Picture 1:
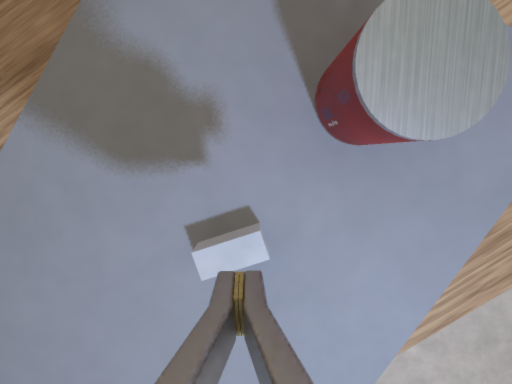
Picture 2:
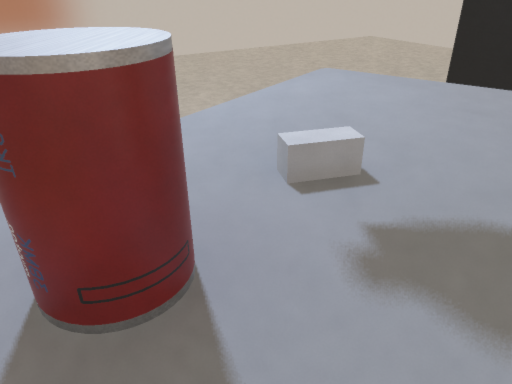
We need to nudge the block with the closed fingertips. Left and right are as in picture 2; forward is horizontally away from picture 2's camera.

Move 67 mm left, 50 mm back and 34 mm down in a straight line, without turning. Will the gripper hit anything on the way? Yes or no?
No
